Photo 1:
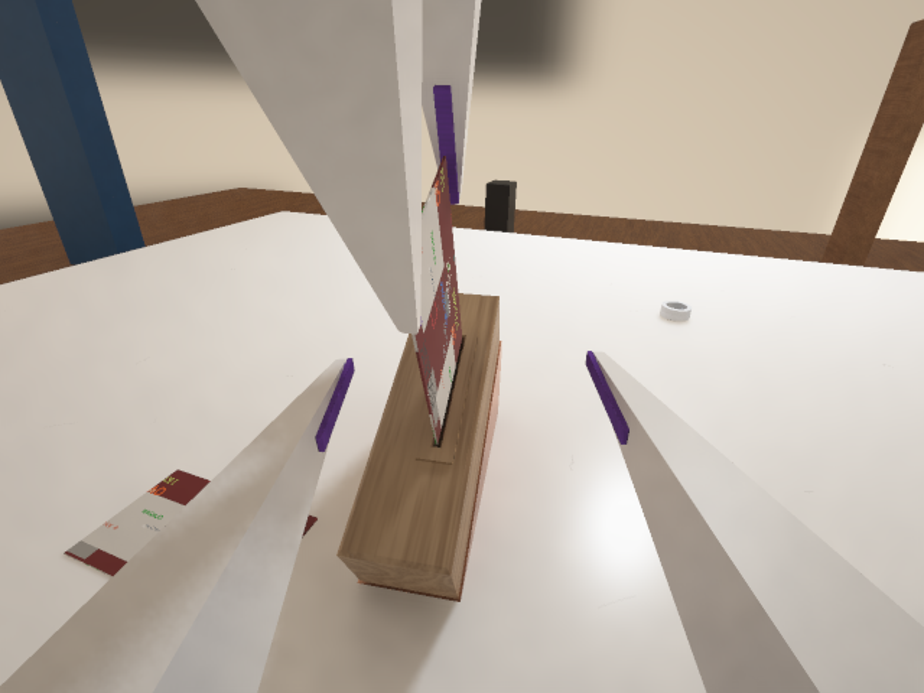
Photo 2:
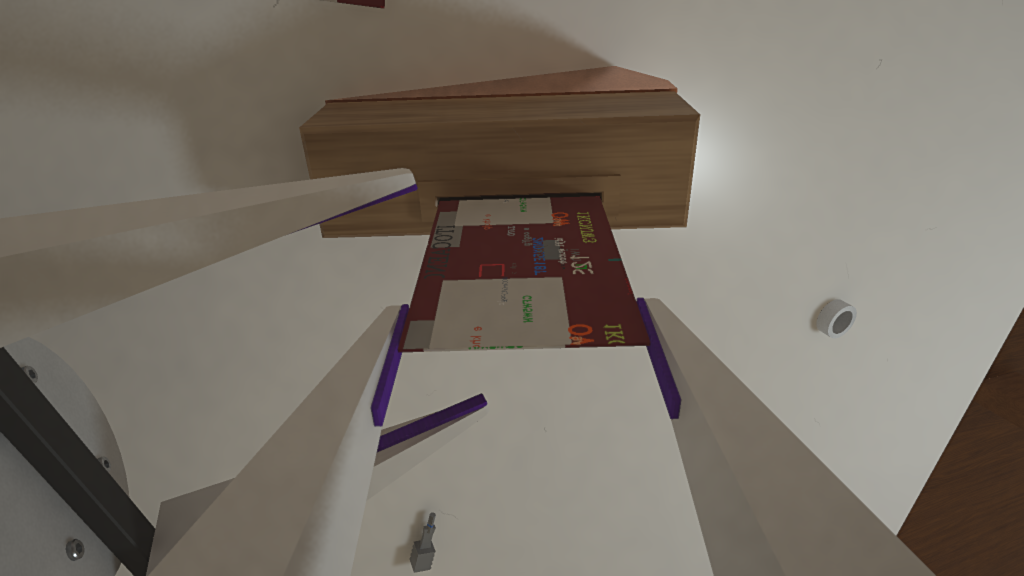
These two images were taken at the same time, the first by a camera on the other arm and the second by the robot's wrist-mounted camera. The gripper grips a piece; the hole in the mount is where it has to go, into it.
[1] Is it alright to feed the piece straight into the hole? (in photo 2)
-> Yes. It's lined up and straight, so slide it straight in.
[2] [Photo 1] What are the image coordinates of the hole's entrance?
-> (450,386)
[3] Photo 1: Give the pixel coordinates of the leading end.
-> (450,385)
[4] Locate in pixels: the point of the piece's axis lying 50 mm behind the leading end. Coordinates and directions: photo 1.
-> (438,300)
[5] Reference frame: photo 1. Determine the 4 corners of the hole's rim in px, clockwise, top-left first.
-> (458,335), (464,336), (439,446), (432,445)
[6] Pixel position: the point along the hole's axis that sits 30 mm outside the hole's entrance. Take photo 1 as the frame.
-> (443,339)
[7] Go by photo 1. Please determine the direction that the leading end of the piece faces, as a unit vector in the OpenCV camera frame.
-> [0.06, 0.64, 0.77]
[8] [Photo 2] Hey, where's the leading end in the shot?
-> (519,199)
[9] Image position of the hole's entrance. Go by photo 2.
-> (519,199)
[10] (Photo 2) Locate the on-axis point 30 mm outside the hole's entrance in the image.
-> (520,236)
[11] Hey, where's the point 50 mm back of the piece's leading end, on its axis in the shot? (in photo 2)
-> (521,269)
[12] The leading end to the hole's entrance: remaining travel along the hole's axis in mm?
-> 0.2 mm
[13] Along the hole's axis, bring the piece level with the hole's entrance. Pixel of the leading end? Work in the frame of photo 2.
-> (519,199)
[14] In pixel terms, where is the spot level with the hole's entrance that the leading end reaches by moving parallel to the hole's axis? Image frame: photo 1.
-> (450,386)
